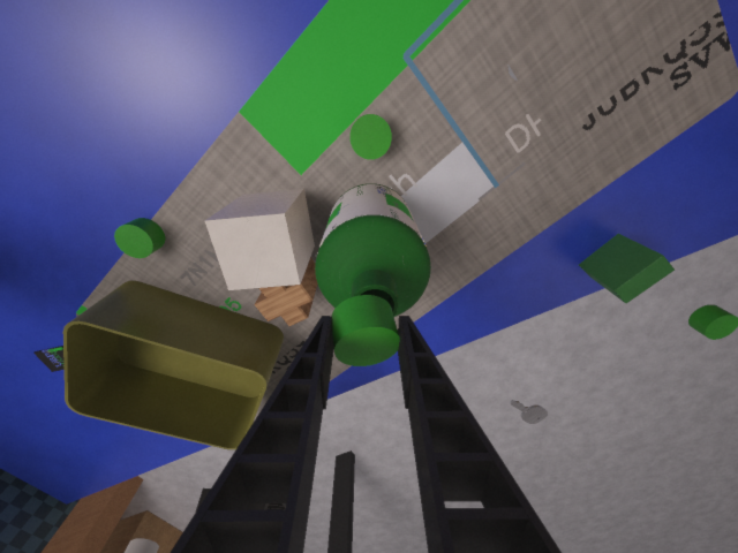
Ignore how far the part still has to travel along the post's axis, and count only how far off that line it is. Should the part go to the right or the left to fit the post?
It should go to the right.
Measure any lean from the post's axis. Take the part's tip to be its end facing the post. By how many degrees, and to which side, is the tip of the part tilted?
9° to the left
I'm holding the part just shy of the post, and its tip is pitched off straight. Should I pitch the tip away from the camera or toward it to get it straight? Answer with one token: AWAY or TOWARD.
AWAY
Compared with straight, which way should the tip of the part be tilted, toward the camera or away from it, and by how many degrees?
Away from the camera, 16°
